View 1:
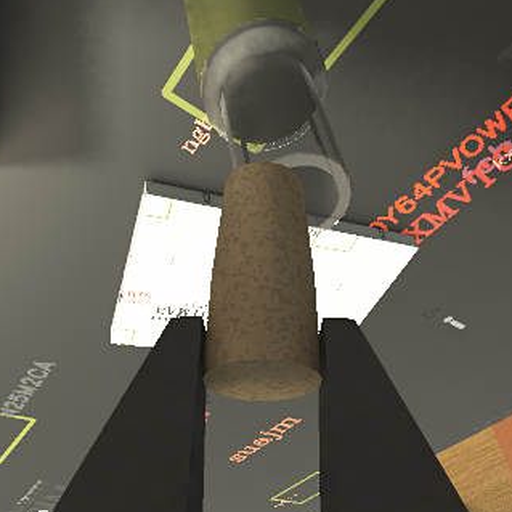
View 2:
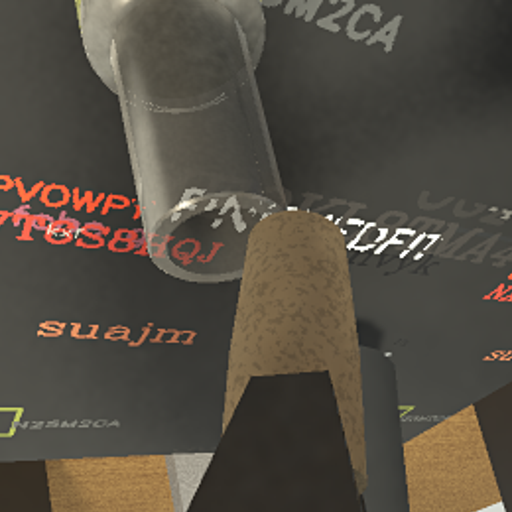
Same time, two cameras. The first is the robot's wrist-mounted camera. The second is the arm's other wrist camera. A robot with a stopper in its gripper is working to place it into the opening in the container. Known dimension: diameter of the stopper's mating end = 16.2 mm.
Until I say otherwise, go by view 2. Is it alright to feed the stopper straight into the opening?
No. Tilt the stopper's tail end 13 degrees to the right and 8 degrees away from the viewer, pivoting on its tip. Shift the stopper 10.4 mm to the left and 9.2 mm away from the viewer. Then push it straight in.
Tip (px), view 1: [263, 189]
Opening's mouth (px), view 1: [297, 202]
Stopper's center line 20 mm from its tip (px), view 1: [262, 294]
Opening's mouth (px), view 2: [221, 243]
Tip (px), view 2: [296, 245]
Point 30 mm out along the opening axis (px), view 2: [262, 428]
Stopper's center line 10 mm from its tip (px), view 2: [295, 307]
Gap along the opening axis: 9.1 mm
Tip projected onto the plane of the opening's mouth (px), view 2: [282, 188]
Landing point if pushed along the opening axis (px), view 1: [255, 156]
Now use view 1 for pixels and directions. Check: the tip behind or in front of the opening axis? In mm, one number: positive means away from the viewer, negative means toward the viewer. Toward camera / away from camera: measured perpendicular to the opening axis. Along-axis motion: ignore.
-12.8
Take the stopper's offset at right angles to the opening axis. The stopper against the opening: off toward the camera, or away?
toward the camera
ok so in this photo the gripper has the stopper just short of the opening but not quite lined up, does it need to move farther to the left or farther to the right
farther to the right
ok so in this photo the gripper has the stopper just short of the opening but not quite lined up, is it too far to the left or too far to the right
too far to the left
